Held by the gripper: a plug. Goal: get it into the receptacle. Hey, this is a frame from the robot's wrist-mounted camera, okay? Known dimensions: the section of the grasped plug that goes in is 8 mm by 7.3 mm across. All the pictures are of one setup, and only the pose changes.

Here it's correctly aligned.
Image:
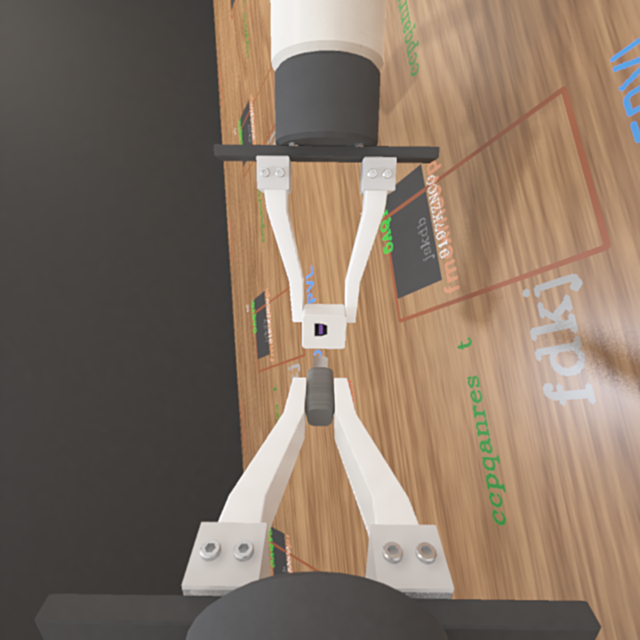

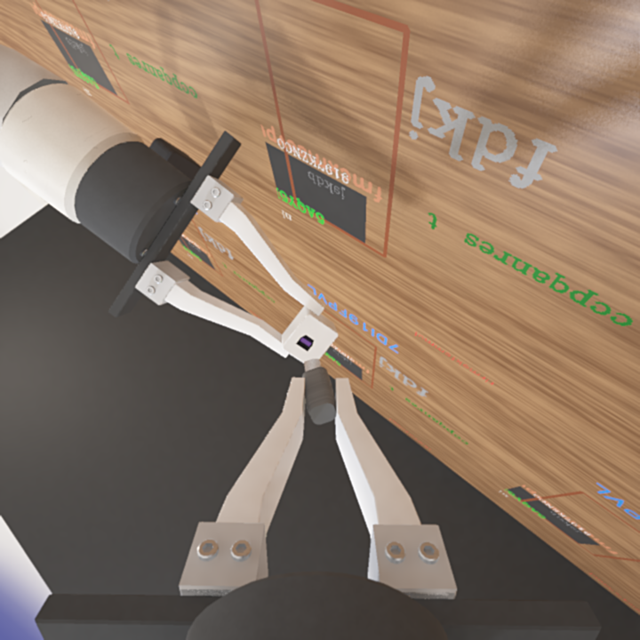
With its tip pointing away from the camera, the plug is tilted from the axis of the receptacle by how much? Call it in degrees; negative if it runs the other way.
0

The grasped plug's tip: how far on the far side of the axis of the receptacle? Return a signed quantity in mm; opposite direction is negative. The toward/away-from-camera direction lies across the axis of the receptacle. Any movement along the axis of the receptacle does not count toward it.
1.9

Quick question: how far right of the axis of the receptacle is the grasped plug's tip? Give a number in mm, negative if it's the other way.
1.7

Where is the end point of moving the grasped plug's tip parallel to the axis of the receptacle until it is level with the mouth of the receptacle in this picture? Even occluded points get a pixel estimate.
[309, 345]

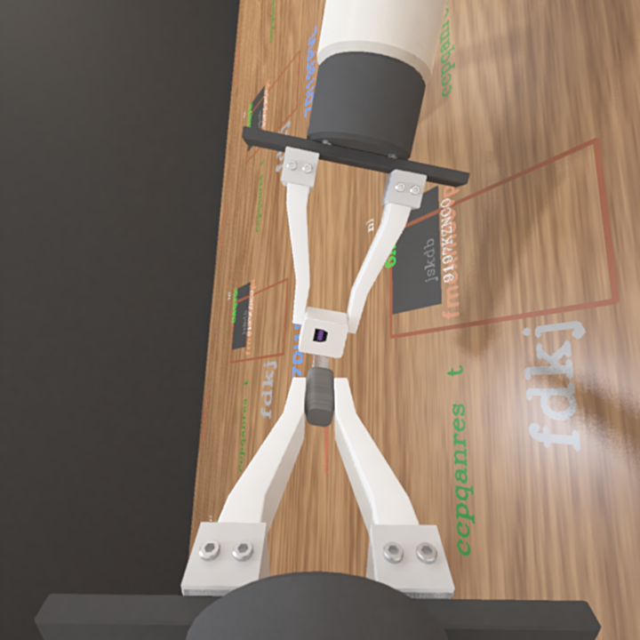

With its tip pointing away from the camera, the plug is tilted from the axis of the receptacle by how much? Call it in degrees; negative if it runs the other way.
0

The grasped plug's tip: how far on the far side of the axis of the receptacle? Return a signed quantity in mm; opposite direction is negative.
0.0

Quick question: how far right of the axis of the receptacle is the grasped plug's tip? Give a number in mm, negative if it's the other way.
0.0

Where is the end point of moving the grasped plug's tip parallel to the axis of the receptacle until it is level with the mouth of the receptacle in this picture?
[320, 335]
